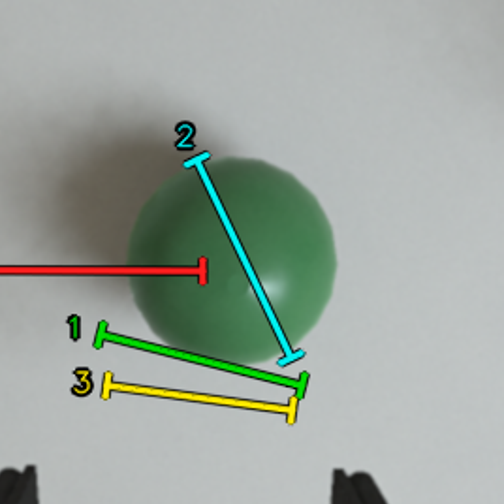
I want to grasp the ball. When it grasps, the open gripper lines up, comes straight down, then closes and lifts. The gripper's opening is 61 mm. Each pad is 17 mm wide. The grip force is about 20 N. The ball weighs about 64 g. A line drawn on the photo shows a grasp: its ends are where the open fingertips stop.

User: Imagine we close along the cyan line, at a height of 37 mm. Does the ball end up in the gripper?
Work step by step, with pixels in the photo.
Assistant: Open fingertips: (196, 160) and (291, 357)
Way in: clear.
The fingers overlap it by 22 mm from their tips.
Width at the pads: 56 mm
Once gripped, the pads press on it about 10° from head-on.
Weight: about 64 g
Center of mass: (229, 263), 4 mm horizontally from the middle of where it's gripped
The pads can hold that.
Answer: Yes.
